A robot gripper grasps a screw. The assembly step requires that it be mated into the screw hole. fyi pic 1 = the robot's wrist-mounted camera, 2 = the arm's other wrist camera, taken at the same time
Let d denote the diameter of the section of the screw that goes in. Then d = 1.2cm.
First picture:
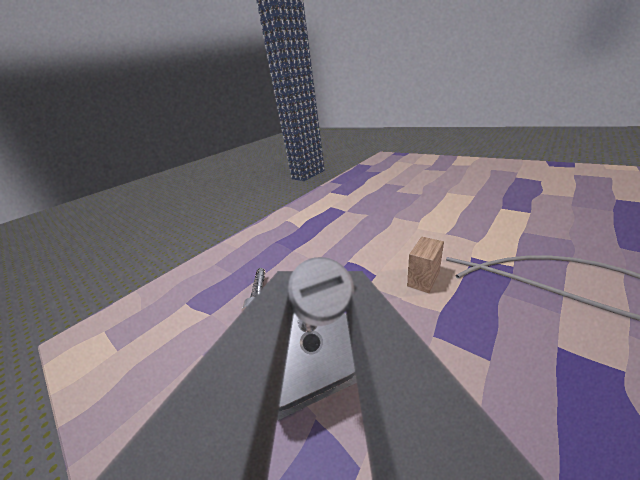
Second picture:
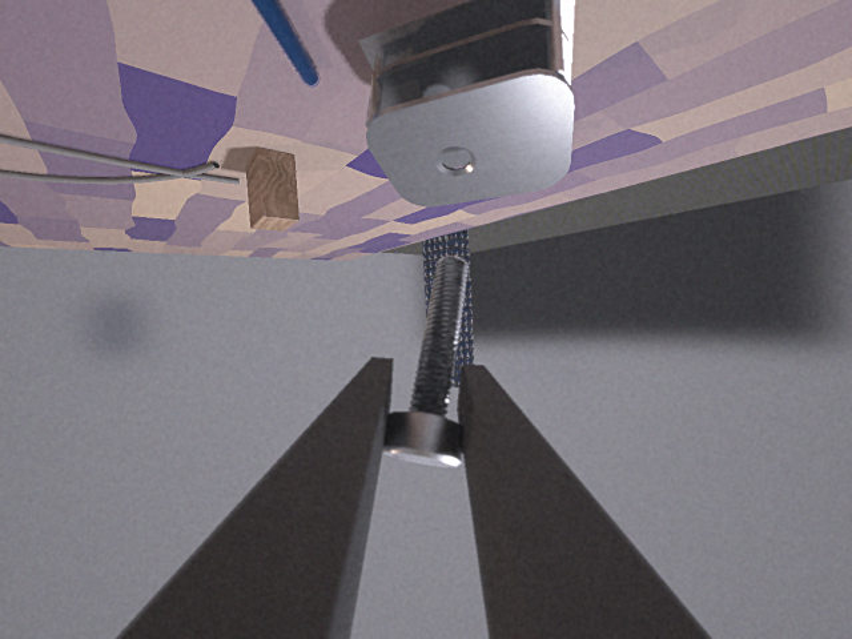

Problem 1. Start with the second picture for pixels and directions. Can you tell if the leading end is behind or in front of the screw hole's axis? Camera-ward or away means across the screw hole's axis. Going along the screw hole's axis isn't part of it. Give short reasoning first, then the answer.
The second picture: leading end at (452, 264), screw hole at (455, 162)
The first picture: leading end at (307, 322), screw hole at (311, 342)
Let g be the gap along the axis, d the offset away from the second picture's camera, and s the offset to the right in the second picture
s ≈ 1.1 mm
In the second picture it looks 34.4 mm out along the axis: 0.75 g + 0.66 d = 34.4
In the first picture it looks 10.8 mm out along the axis: 0.29 g + 0.96 d + 0.01 s = 10.8
Solving: g = 49.0 mm, d = -3.6 mm
Final answer: in front
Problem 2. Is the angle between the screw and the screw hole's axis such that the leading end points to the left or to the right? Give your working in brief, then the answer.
Leading end at (452, 264)
50 mm back along its center line: (430, 397)
If it were straight, that would be at (446, 404)
The difference has a component of 15.3 px to the left
At about 3.18 px/mm, that's 15.3 / 3.18 = 4.8 mm
Its tail end leans asin(4.8 / 50) = 6° that way, so its leading end points to the right
Final answer: right
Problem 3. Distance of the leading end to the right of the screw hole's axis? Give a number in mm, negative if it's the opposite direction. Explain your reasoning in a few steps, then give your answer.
Leading end at (452, 264), screw hole at (455, 162)
Gap along the axis ≈ 49.0 mm
Pushed straight in, it lands at (458, 155)
Its miss has a component of 2.7 px to the right
Scale that way ≈ 2.42 px/mm
Offset = 2.7 / 2.42 = 1.1 mm
Final answer: 1.1
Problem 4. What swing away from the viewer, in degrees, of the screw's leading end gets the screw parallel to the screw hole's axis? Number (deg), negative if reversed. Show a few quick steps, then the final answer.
If it were straight, the screw would be seen about 64° from end-on
It's seen about 53° from end-on
Its tail end leans 64 - 53 = 11° toward the viewer, so its leading end points away from the viewer
Final answer: -11
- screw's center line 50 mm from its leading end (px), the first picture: (316, 299)
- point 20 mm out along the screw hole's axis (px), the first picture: (310, 332)
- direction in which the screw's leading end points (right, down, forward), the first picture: [-0.11, 0.46, 0.88]
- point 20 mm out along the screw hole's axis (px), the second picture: (453, 203)
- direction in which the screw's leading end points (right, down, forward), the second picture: [0.17, -0.87, 0.46]
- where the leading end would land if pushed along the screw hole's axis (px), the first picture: (310, 347)
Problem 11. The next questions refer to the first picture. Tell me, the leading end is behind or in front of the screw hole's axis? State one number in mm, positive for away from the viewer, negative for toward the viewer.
-3.7
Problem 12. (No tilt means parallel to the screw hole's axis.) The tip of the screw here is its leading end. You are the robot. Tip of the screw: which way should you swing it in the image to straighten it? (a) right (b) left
a
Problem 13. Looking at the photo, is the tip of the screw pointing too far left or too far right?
It's pointing too far left.
